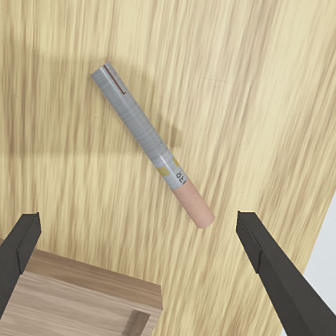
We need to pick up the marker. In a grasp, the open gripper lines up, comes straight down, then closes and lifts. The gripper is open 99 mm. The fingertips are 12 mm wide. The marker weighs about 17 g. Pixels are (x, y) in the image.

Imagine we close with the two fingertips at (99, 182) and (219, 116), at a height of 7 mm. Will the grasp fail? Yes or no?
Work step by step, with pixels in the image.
Way in: clear.
The fingers overlap it by 9 mm from their tips.
Width at the pads: 16 mm
Once gripped, the pads press on it head-on.
Weight: about 17 g
Center of mass: (156, 151), 0 mm horizontally from the middle of where it's gripped
The pads can hold that.
Answer: No
